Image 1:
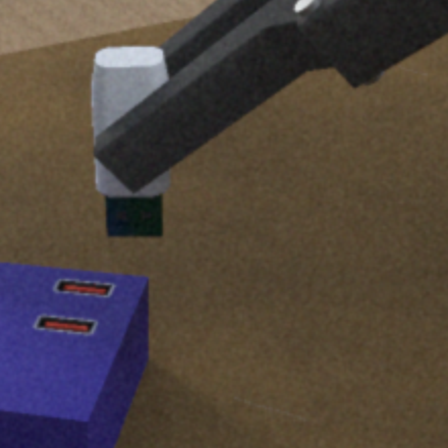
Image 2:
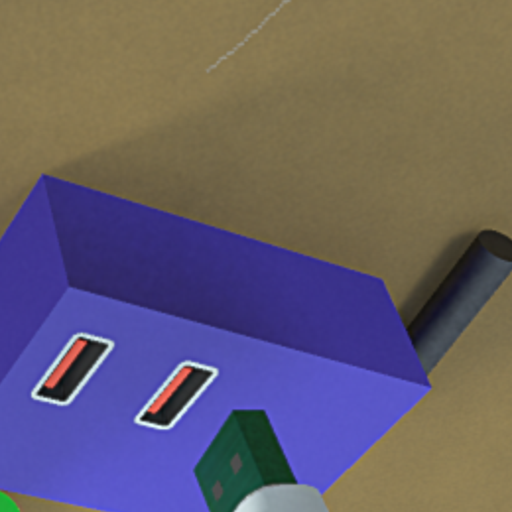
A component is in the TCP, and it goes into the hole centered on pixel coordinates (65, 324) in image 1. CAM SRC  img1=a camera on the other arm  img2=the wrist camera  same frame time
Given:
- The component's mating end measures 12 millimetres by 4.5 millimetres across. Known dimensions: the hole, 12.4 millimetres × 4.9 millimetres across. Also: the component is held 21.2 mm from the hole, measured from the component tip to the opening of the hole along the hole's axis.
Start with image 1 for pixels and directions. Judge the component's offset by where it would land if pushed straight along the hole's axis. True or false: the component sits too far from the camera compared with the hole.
True
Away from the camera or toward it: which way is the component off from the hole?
away
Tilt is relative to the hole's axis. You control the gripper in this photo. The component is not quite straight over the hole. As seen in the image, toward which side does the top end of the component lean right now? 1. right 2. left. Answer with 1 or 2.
2
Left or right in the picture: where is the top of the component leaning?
Left
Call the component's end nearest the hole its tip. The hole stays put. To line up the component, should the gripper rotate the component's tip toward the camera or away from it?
Rotate the tip 6° toward the camera.
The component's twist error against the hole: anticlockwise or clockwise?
The twist error is anticlockwise.
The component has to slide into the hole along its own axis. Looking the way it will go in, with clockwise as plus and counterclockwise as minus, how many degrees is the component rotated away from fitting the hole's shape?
-10°
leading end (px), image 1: (135, 231)
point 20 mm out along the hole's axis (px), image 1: (62, 245)
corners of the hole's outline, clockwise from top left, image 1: (41, 316), (95, 322), (90, 333), (35, 327)
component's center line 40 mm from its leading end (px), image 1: (129, 65)
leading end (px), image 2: (227, 439)
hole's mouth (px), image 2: (175, 396)
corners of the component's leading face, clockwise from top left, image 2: (232, 407), (265, 408), (223, 469), (191, 469)
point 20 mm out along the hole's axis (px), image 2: (208, 510)
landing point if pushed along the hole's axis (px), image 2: (188, 315)
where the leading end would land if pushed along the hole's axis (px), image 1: (135, 315)
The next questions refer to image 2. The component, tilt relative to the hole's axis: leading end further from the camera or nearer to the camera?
nearer
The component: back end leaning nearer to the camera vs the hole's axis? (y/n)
no
